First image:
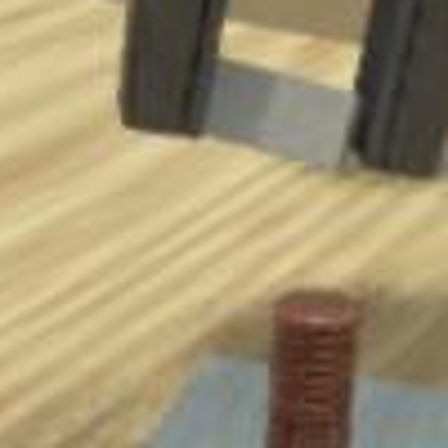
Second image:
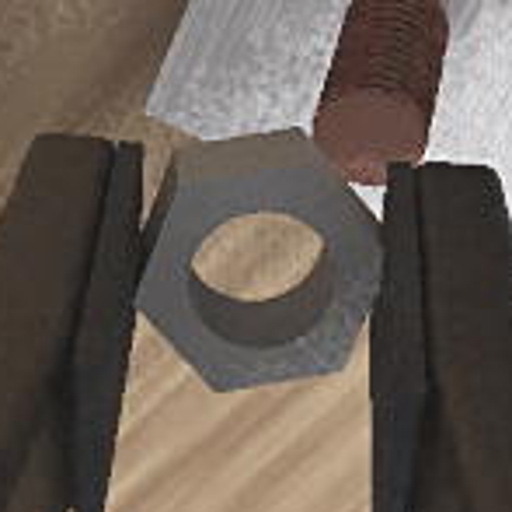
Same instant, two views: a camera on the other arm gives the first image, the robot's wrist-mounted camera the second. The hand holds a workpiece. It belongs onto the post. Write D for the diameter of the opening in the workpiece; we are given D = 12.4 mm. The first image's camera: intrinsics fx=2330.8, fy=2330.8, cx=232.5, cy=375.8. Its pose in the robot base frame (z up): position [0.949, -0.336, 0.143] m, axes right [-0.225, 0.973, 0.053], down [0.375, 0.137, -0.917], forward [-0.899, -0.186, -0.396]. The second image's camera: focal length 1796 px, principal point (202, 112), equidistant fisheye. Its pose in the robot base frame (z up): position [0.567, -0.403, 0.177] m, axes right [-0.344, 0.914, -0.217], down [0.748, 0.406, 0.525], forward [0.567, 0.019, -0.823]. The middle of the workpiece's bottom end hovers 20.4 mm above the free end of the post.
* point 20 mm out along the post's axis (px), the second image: (336, 260)
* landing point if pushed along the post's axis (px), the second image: (293, 115)
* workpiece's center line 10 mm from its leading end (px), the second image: (262, 280)
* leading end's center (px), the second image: (254, 236)
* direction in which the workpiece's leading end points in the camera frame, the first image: [-0.26, 0.96, 0.11]
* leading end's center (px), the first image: (268, 152)
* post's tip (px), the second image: (368, 139)
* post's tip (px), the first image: (317, 303)
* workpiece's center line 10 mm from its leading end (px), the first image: (289, 77)
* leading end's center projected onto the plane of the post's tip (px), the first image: (259, 298)
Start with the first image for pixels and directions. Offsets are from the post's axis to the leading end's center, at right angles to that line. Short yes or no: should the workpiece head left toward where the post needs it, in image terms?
No
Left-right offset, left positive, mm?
7.7 mm
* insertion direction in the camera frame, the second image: [0.22, -0.52, 0.82]
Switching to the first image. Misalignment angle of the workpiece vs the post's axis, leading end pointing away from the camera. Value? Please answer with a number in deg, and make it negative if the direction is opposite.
-17.2
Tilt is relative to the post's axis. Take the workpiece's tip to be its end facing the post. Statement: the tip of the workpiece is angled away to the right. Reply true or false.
false
